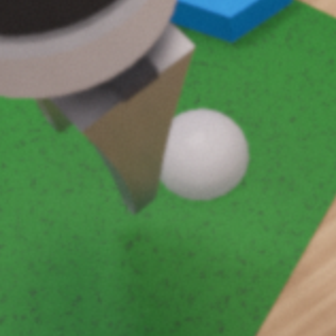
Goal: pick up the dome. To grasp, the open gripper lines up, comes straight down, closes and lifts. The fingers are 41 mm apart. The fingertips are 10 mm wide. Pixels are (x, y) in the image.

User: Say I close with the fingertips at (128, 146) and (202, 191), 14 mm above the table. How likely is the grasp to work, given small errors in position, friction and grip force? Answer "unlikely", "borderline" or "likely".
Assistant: unlikely
